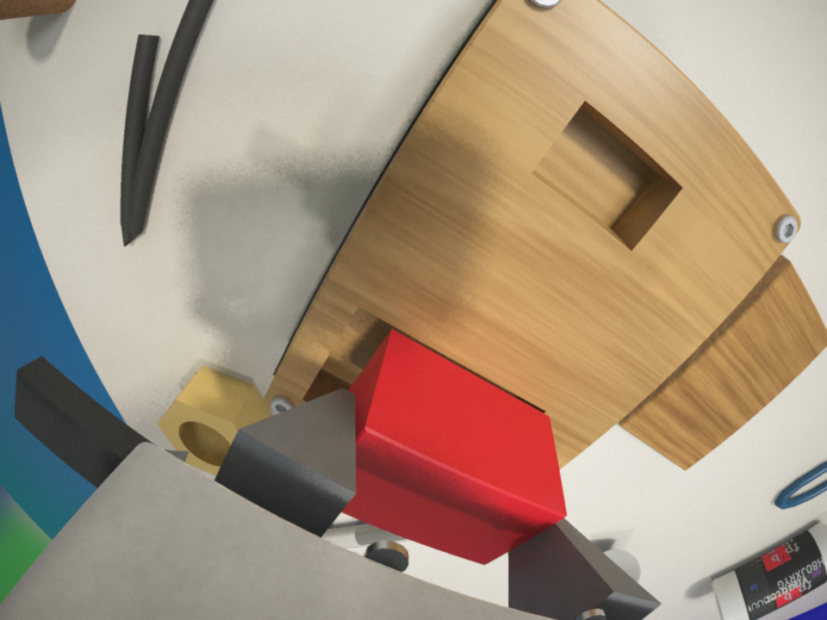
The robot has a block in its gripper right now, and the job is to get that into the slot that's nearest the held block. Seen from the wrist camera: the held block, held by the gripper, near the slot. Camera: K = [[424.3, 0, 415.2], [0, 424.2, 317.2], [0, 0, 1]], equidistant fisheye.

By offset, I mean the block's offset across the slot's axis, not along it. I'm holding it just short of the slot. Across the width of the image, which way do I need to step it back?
To the left.
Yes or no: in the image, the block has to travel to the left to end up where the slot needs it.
Yes
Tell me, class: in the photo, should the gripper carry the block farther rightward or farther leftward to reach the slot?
It should carry it farther leftward.
